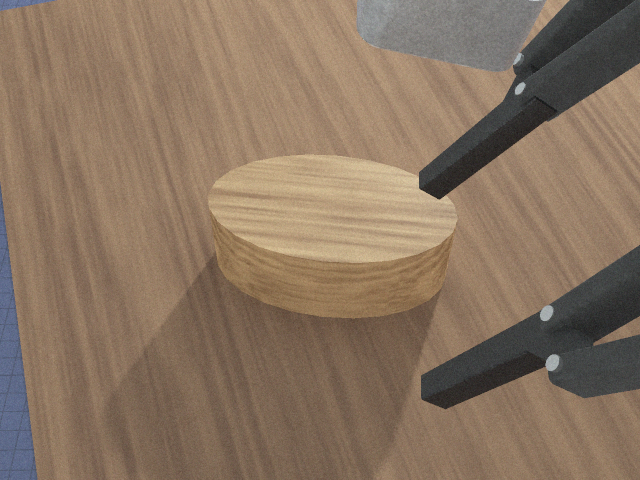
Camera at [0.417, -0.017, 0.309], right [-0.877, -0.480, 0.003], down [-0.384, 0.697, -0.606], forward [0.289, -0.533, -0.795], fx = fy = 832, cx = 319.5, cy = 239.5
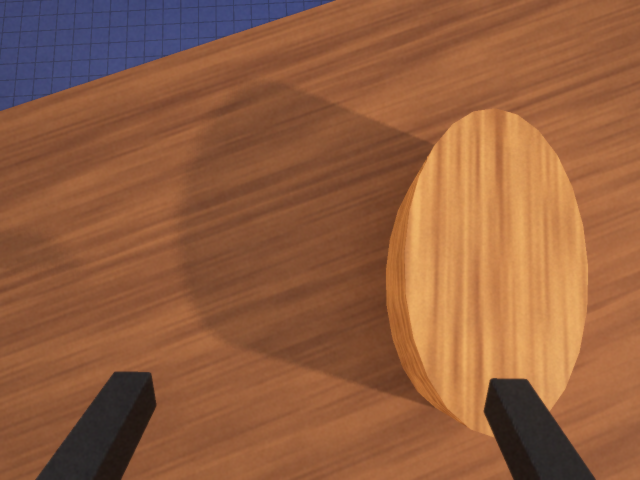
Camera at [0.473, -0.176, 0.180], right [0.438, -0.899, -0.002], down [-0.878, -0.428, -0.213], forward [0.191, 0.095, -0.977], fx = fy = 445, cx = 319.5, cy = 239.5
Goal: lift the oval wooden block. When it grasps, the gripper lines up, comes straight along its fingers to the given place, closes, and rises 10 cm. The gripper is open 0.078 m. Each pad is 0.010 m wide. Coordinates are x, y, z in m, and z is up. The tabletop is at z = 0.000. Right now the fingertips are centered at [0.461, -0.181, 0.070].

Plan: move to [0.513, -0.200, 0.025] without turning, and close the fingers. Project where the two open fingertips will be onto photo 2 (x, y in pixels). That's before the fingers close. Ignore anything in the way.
[322, 259] and [544, 262]

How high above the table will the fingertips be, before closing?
0.025 m

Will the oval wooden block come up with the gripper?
No.
